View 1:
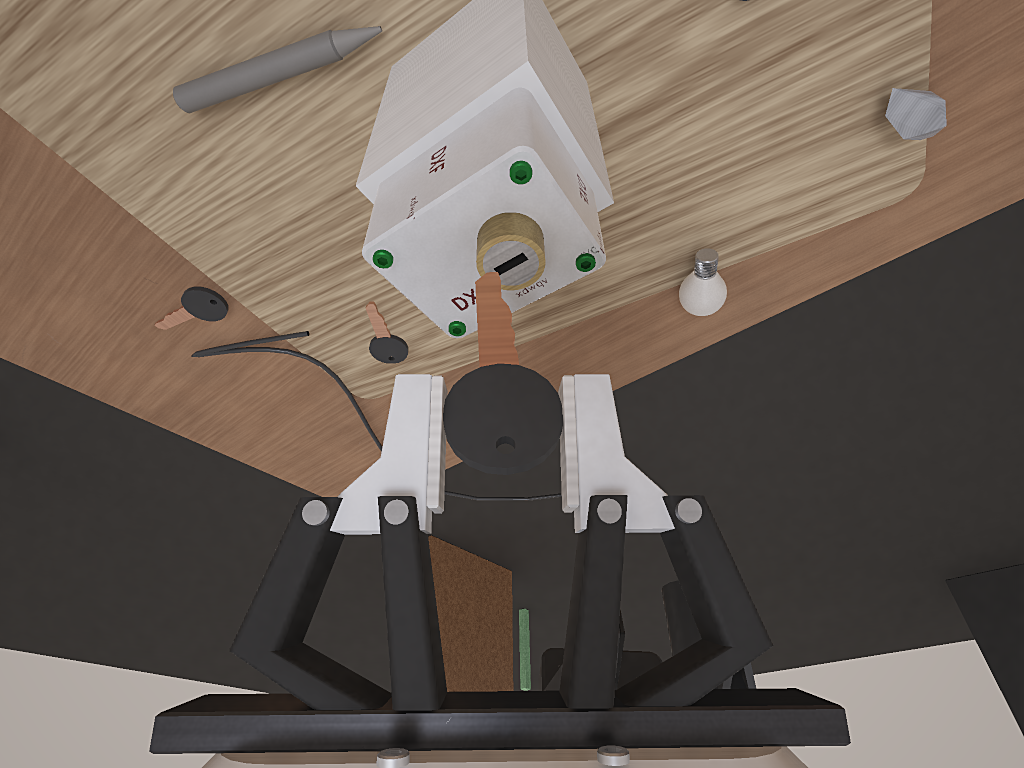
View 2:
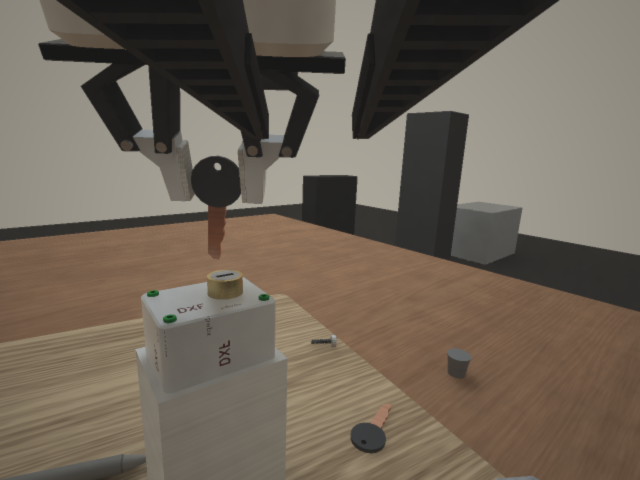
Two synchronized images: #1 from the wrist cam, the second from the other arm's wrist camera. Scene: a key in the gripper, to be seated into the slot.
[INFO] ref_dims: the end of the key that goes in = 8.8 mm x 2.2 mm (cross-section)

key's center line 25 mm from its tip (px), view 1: (498, 355)
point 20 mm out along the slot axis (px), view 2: (224, 238)
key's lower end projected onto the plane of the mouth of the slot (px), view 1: (492, 254)
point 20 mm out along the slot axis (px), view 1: (511, 316)
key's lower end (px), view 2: (217, 258)
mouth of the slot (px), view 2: (224, 275)
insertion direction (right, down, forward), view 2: [-0.04, 0.97, 0.24]
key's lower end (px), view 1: (492, 275)
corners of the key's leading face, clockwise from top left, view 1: (487, 272), (497, 271), (497, 278), (487, 278)

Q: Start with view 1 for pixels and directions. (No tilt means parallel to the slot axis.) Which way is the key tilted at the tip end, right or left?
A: Left

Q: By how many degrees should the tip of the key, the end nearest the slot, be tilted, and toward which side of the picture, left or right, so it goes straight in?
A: 4° to the right

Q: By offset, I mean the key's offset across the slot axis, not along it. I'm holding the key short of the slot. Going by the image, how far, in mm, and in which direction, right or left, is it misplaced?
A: 5 mm, left

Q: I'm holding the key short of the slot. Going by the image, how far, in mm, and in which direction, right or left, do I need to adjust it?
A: 5 mm, right
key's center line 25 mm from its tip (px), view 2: (217, 212)
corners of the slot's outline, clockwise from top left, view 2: (215, 276), (232, 273), (234, 274), (217, 277)
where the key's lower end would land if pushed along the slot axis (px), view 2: (217, 273)

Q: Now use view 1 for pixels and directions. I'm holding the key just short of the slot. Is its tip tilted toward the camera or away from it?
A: Toward the camera.

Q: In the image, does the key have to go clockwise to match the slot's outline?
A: No.

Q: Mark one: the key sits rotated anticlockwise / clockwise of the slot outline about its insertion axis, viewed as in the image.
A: clockwise

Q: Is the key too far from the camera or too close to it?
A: Too close to the camera, by 3 mm.

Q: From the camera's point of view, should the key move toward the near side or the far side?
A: Toward the far side.
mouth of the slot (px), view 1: (510, 264)
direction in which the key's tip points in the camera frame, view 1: [-0.07, -0.83, 0.55]

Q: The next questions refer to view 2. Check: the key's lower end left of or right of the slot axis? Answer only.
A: left

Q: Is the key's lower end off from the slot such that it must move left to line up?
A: no

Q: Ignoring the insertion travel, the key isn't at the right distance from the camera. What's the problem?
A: It's too far from the camera.

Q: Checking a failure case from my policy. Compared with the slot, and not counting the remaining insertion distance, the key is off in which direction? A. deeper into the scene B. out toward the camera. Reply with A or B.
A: A

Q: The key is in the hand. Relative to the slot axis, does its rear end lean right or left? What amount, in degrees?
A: right, 2 degrees

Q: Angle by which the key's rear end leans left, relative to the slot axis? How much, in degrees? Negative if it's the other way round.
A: -2
